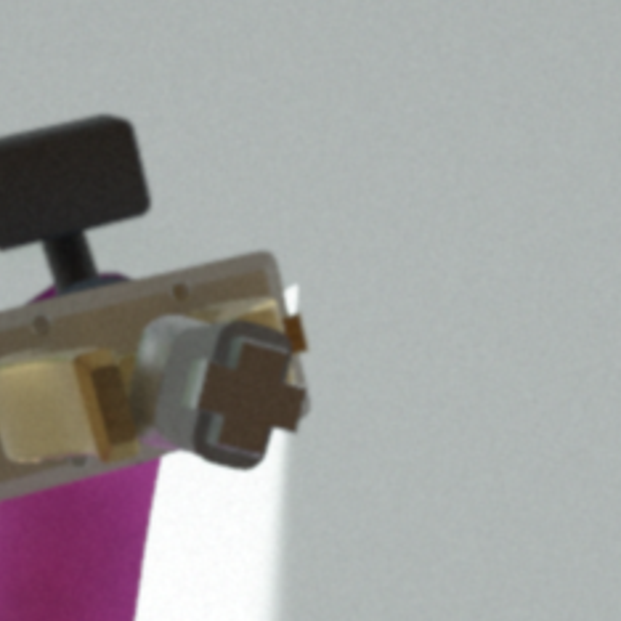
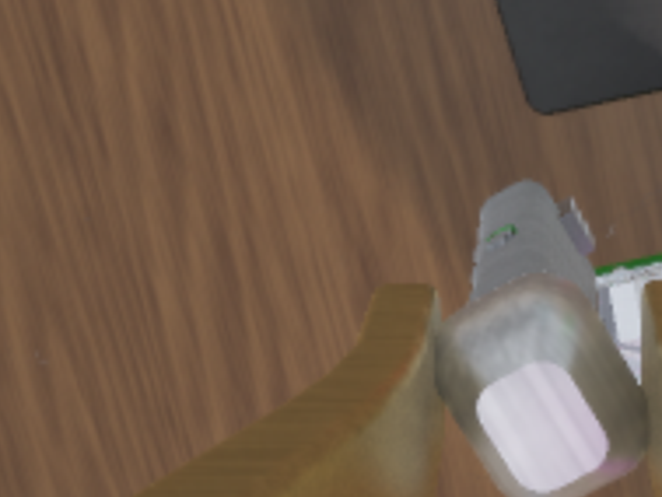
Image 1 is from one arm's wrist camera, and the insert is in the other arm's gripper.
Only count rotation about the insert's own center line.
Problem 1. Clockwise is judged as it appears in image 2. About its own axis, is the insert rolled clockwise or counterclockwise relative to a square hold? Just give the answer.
Counterclockwise

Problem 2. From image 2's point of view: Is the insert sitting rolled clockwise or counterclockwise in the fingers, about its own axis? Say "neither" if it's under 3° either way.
Counterclockwise

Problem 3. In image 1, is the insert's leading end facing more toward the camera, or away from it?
Toward
